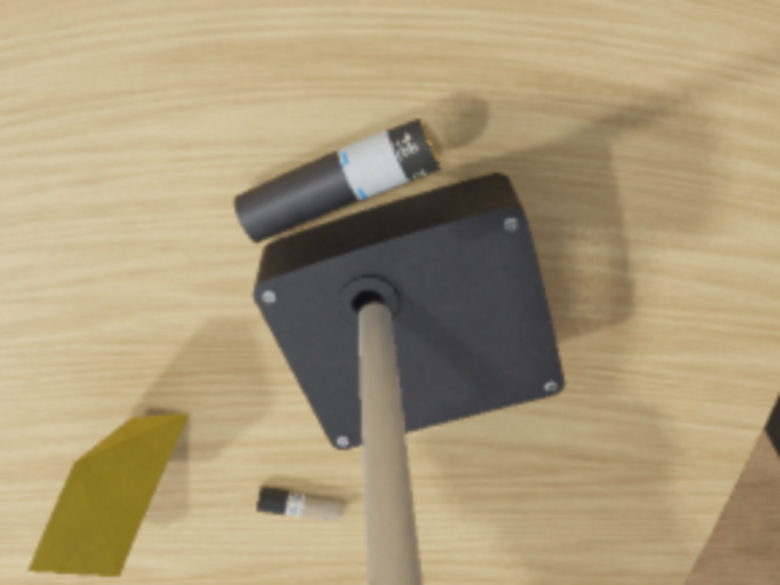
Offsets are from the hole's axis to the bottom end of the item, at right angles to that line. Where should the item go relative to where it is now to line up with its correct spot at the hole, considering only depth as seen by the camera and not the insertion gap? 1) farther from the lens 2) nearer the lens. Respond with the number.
1

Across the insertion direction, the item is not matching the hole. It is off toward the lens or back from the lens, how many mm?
Toward the lens, 10 mm.

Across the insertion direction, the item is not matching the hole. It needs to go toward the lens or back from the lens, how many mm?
Back from the lens, 10 mm.

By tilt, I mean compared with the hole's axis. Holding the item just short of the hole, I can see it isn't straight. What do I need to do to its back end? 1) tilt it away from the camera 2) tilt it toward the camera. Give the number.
1

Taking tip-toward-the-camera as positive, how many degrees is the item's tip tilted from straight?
-8 degrees

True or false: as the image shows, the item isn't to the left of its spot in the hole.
True

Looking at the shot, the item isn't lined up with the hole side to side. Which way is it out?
Right
